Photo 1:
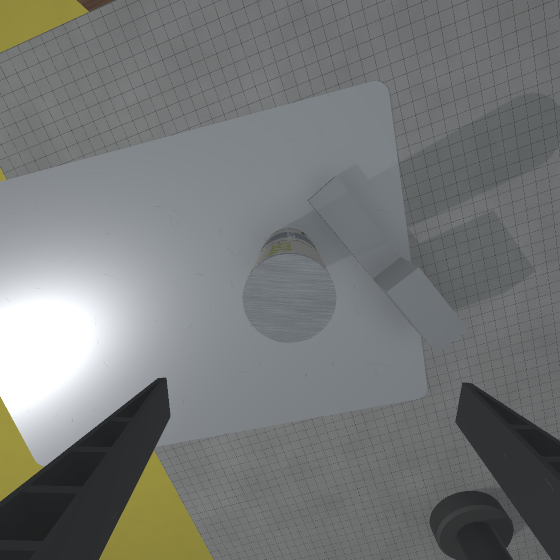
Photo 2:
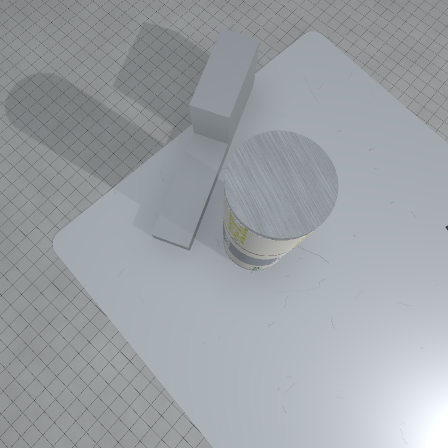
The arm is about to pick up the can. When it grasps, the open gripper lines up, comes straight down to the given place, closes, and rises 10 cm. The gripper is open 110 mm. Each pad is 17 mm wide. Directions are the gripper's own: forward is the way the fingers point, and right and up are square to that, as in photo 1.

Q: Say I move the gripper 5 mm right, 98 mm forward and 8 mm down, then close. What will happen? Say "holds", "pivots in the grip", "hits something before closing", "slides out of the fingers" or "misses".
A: slides out of the fingers

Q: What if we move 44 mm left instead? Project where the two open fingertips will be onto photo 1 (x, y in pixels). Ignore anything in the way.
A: [55, 395] and [340, 400]

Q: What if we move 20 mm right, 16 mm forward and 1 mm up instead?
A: [228, 374] and [487, 378]

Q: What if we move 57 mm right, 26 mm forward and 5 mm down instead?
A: [311, 374] and [553, 378]

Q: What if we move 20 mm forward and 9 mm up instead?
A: [183, 352] and [437, 356]

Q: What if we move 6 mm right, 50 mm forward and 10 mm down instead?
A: [214, 356] and [418, 359]

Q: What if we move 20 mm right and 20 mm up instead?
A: [217, 350] and [523, 354]

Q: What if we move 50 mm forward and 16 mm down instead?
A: [204, 366] and [405, 369]

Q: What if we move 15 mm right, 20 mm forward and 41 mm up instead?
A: [214, 281] and [485, 283]
